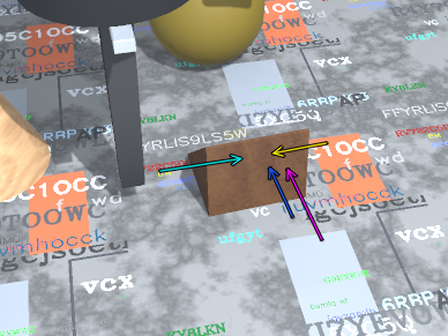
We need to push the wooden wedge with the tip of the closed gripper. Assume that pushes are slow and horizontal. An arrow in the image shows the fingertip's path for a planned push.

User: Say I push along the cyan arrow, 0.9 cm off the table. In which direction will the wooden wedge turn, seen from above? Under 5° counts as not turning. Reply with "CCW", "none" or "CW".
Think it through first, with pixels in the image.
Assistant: The push goes from (160, 171) to (240, 158).
In the image, it goes mostly right.
The center of mass is at (248, 163). Projected to the push's height, it's at (248, 172).
The push's line passes above the center of mass.
Pushing right, above the center of mass, turns it clockwise.
Answer: CW
